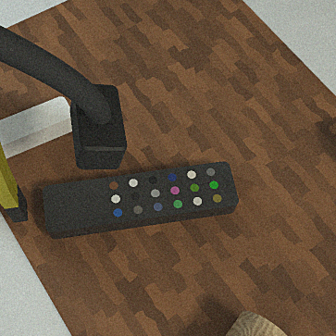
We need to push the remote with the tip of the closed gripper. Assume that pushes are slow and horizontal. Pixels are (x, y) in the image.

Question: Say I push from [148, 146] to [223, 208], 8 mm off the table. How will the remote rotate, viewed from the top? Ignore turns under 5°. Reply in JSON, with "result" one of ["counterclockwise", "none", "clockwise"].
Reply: {"result": "clockwise"}
